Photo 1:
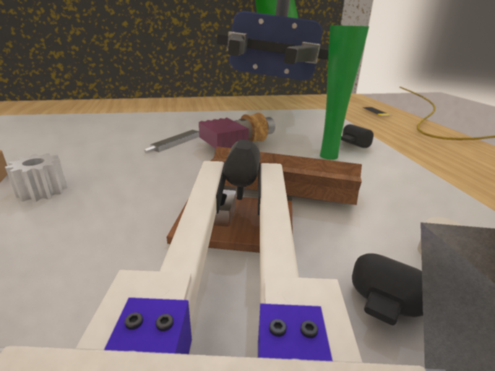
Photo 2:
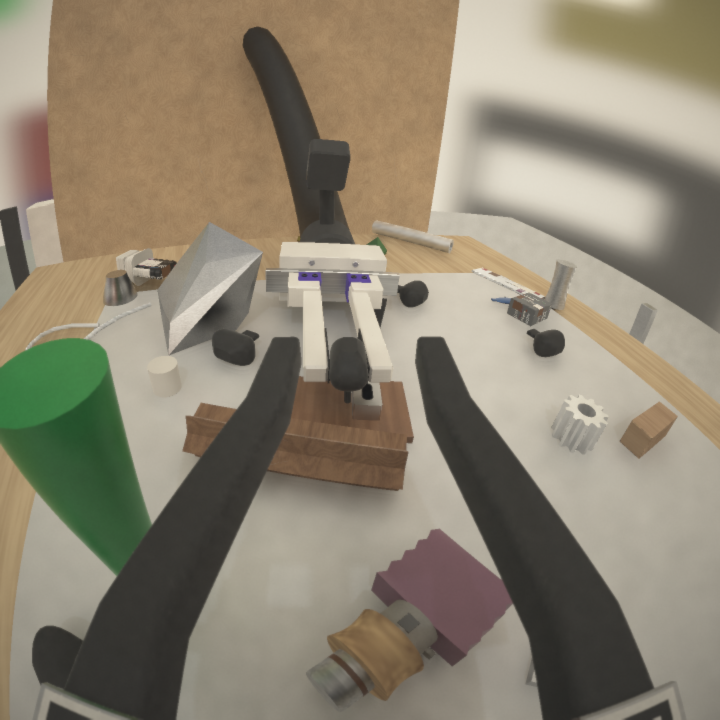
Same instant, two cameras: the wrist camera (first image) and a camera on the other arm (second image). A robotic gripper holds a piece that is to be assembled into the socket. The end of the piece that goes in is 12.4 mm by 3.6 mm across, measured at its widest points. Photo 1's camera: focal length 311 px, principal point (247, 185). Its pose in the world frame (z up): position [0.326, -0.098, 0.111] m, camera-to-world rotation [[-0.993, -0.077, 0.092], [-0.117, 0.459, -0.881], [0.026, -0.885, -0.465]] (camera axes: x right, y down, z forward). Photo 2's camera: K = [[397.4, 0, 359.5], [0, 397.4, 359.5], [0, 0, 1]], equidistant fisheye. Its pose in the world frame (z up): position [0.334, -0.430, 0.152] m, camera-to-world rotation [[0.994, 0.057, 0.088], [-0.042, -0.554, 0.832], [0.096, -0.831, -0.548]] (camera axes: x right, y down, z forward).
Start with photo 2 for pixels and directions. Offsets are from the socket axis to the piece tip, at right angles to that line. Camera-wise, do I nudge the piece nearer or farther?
farther
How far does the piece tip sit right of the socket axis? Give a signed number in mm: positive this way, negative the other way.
-10.5
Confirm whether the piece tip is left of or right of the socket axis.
Left
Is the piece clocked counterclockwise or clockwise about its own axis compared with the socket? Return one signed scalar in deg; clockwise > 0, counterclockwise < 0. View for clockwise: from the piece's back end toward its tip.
0
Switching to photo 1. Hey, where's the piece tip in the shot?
(240, 195)
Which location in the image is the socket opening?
(220, 199)
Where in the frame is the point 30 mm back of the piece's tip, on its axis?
(243, 149)
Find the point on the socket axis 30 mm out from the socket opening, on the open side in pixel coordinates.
(219, 152)
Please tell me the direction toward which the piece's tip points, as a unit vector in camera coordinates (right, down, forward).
[-0.08, 0.88, 0.47]
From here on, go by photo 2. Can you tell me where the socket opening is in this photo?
(367, 391)
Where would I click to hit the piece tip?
(347, 396)
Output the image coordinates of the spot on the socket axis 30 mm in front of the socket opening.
(373, 345)
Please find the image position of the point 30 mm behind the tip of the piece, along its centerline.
(348, 349)
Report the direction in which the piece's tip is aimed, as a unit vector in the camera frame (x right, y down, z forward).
[-0.05, 0.83, 0.55]
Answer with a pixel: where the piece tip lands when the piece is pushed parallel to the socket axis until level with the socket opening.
(347, 397)
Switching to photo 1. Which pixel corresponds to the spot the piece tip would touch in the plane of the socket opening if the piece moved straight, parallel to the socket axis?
(240, 195)
